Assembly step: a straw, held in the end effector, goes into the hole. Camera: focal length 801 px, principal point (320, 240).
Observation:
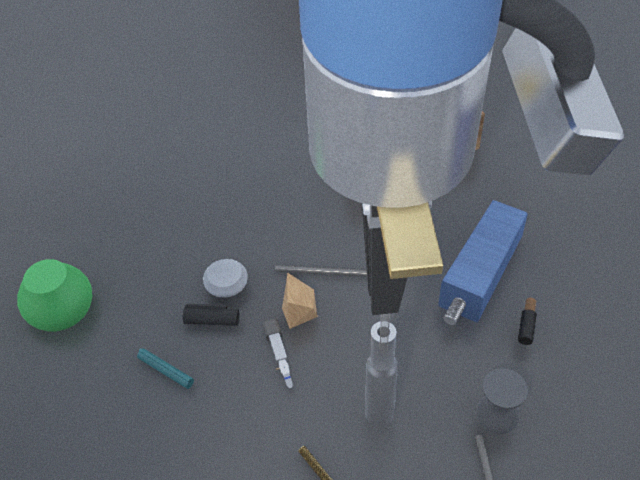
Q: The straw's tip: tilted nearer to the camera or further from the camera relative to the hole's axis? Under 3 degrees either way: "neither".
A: neither

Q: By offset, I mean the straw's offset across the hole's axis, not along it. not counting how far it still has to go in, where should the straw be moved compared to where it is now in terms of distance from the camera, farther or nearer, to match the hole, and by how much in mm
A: farther, 19 mm
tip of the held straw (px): (383, 349)
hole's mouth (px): (383, 331)
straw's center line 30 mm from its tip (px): (385, 319)
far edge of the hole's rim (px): (383, 326)
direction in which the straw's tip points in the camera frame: [0.03, 0.64, 0.77]
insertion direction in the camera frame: [0.03, 0.64, 0.77]
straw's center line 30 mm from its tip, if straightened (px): (385, 319)
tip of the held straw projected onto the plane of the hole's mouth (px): (383, 360)
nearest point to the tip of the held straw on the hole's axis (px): (384, 320)
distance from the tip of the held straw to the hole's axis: 19 mm
